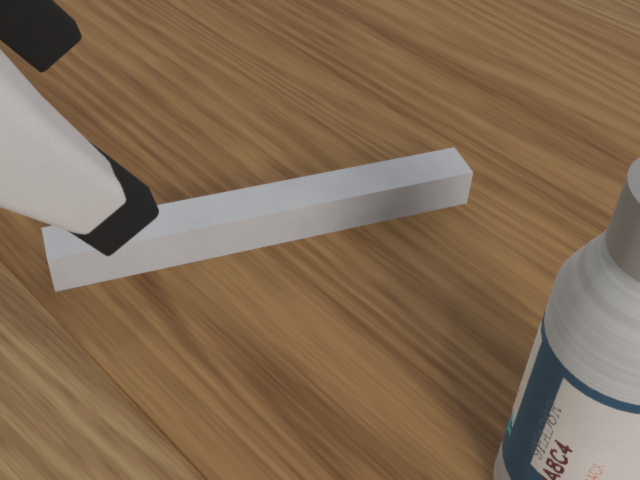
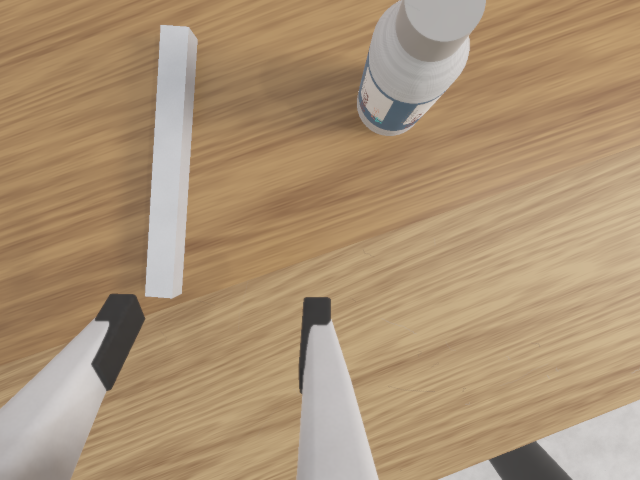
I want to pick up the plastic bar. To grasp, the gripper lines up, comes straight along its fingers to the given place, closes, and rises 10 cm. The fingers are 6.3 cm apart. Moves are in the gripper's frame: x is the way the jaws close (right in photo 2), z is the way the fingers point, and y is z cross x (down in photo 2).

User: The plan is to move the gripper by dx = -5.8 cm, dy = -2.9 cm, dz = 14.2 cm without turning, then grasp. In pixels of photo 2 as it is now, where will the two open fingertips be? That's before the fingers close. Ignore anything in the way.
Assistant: (123, 105) and (222, 106)

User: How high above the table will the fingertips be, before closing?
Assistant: 0.8 cm

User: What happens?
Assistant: It's held firmly, and lifts cleanly.

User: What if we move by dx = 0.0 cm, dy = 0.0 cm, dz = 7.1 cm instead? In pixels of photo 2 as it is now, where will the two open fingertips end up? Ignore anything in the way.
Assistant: (192, 207) and (310, 208)

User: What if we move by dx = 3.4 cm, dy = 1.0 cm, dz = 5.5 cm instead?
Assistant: (253, 241) and (376, 242)

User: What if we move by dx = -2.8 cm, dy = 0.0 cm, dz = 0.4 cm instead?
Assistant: (74, 298) and (232, 301)

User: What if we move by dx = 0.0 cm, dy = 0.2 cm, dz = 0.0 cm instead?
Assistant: (143, 310) and (303, 313)

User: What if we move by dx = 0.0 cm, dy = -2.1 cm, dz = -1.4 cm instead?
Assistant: (108, 294) and (300, 297)

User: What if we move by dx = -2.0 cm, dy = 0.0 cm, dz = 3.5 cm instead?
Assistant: (127, 248) and (264, 250)

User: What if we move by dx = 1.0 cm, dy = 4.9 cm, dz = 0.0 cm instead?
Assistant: (192, 379) and (328, 382)
